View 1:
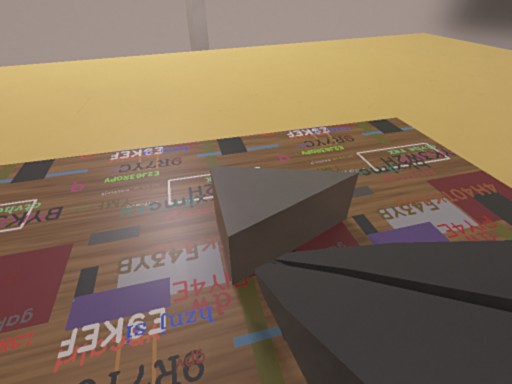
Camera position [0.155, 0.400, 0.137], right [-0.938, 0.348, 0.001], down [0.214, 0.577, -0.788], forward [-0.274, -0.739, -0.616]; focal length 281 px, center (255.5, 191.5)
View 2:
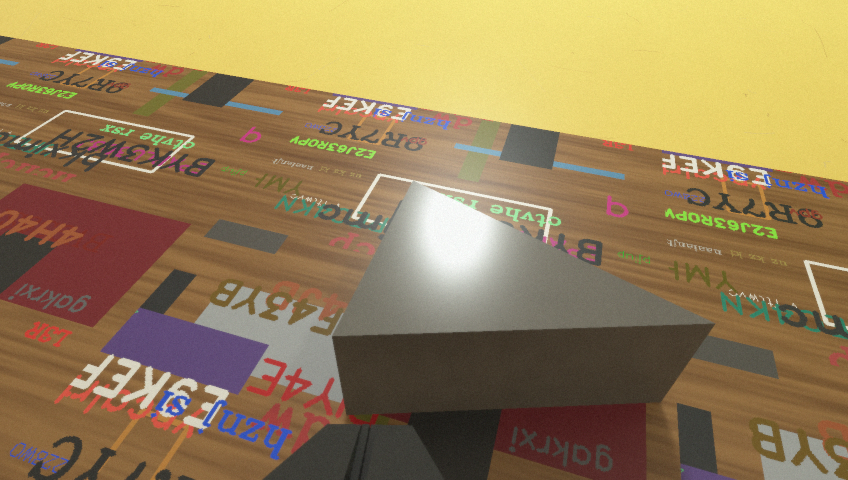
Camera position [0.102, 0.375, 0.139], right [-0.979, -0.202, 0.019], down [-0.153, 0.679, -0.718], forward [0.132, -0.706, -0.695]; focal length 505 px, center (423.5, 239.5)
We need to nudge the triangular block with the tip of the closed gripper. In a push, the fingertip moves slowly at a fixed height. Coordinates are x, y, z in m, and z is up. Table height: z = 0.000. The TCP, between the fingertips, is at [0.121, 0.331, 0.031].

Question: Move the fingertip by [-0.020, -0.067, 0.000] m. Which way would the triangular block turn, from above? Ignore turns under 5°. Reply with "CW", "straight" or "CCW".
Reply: CW

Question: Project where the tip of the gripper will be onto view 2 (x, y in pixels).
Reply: [496, 245]
